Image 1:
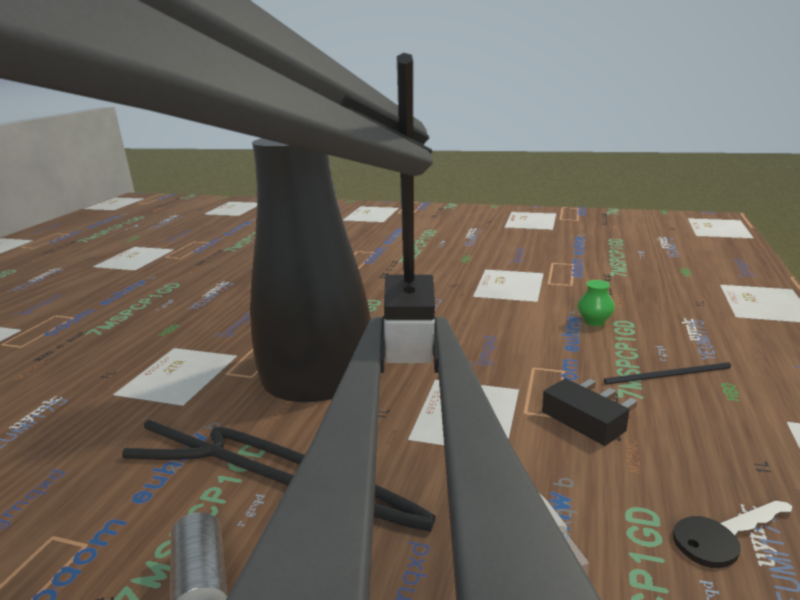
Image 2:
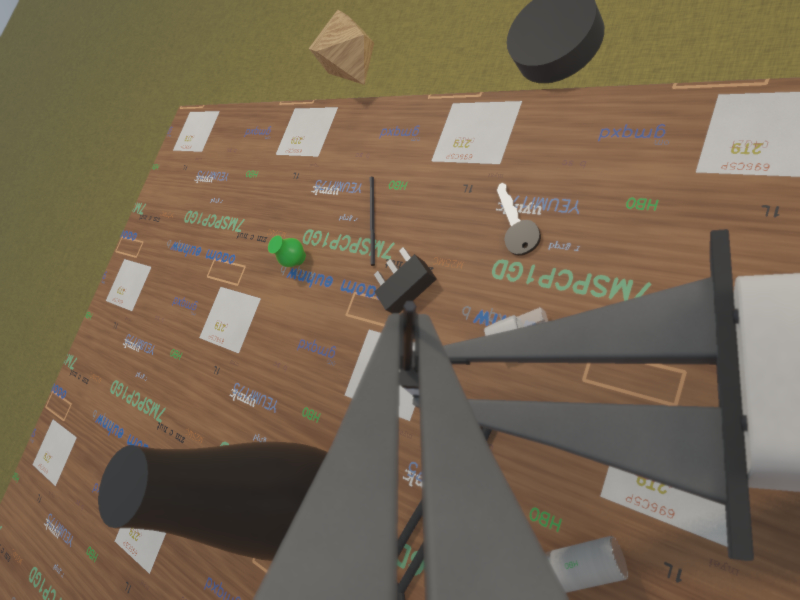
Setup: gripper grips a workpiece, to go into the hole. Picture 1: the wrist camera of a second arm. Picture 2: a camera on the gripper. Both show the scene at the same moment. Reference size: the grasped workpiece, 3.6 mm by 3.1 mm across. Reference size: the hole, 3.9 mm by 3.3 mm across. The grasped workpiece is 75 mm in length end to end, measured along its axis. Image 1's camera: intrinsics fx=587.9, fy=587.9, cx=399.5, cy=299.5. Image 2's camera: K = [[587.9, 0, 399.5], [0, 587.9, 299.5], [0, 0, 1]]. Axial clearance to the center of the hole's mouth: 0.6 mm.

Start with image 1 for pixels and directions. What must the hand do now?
Swing the workpiece's back end 18° further from the camera, pivoting on its tip. Twist it 7° clockwise, as seen from its back end. Move the workpiece 4.5 mm nearer to the camera. Then guide it straight in.
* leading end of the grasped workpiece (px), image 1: (408, 278)
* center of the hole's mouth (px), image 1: (409, 289)
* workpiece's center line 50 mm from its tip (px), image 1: (406, 153)
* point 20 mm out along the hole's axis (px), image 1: (410, 232)
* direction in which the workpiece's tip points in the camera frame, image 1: [0.02, 0.54, 0.84]
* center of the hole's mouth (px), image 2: (418, 368)
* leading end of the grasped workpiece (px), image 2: (407, 367)
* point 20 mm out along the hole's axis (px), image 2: (403, 353)
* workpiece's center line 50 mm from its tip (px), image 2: (408, 331)
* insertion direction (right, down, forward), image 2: [0.31, 0.38, 0.87]
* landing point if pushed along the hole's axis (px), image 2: (407, 367)
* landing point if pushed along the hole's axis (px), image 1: (408, 280)
